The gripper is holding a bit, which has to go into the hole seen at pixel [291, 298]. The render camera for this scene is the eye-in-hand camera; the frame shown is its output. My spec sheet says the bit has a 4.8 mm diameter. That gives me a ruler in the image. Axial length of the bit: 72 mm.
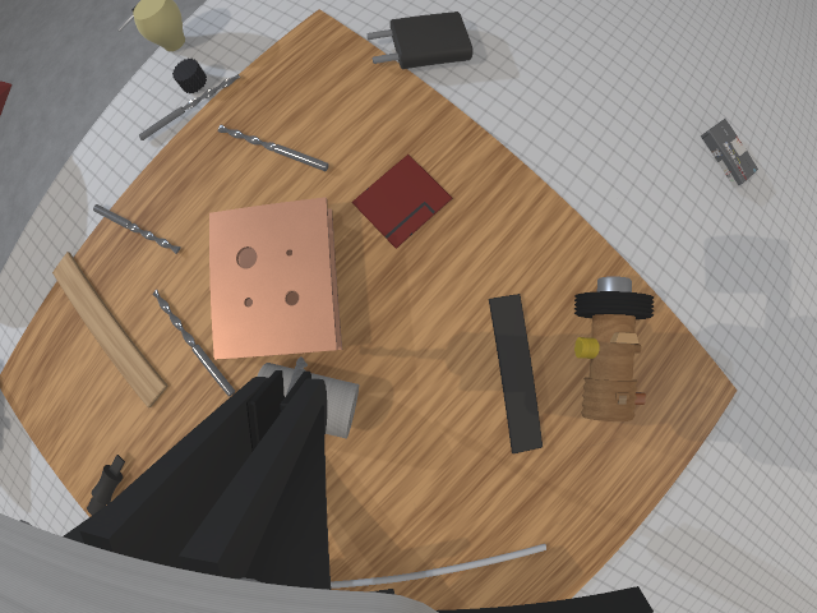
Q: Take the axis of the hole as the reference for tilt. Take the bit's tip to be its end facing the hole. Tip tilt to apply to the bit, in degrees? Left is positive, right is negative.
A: -9°

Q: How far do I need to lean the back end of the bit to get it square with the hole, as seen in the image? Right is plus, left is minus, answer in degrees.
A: -9°

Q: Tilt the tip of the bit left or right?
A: Right

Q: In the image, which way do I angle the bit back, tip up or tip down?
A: Tip down

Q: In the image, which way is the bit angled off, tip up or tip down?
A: Tip up

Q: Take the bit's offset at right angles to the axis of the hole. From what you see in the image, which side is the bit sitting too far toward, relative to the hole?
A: The right

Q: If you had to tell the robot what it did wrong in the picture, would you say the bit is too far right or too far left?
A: I'd say it's too far right.

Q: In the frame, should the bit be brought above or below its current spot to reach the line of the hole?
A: Above
